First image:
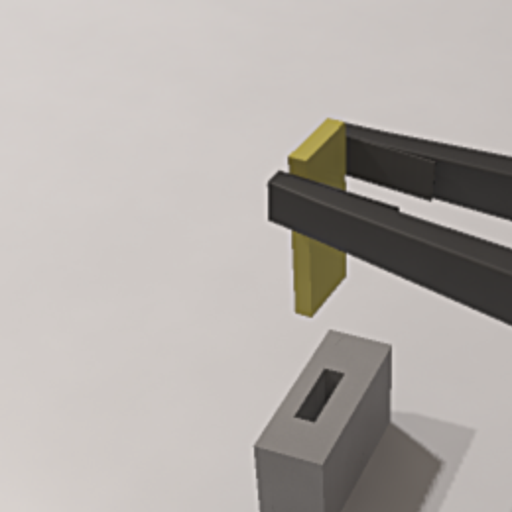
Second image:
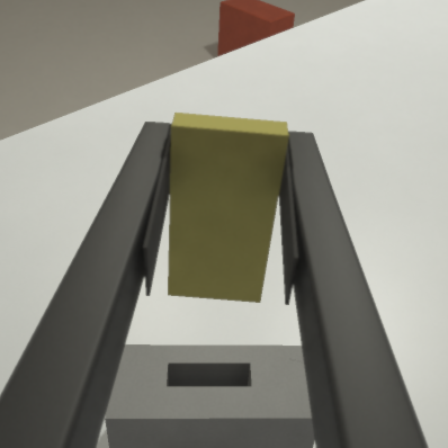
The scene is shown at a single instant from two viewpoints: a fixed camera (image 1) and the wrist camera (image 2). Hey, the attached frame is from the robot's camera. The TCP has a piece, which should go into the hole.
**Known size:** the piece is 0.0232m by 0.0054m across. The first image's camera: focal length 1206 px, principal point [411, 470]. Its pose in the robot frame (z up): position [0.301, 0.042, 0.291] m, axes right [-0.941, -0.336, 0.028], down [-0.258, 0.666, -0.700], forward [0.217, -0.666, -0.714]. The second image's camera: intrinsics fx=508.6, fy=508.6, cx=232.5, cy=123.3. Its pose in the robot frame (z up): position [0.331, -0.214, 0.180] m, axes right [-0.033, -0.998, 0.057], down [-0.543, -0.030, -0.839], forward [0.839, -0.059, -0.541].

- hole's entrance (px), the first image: [319, 394]
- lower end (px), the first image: [321, 294]
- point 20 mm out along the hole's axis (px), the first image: [318, 346]
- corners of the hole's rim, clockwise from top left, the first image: [324, 368], [345, 373], [315, 422], [293, 417]
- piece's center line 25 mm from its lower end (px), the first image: [319, 221]
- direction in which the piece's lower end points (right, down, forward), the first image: [-0.03, 0.72, 0.69]
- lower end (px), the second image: [214, 290]
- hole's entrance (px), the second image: [209, 374]
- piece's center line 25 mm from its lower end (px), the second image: [221, 217]
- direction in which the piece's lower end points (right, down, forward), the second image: [-0.08, 0.84, 0.53]
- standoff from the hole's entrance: 40 mm
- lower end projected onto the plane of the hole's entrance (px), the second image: [209, 379]
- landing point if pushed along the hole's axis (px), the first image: [324, 395]

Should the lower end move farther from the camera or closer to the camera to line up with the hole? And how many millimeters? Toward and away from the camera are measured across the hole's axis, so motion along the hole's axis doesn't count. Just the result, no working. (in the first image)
1 mm farther

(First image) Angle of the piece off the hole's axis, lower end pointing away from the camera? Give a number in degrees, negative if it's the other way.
-2

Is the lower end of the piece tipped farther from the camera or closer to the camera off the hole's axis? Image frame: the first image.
closer

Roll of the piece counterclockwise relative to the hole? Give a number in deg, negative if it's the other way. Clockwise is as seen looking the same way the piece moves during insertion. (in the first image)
-4

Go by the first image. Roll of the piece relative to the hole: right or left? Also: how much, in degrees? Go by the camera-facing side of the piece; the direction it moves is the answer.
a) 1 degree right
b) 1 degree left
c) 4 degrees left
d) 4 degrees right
c
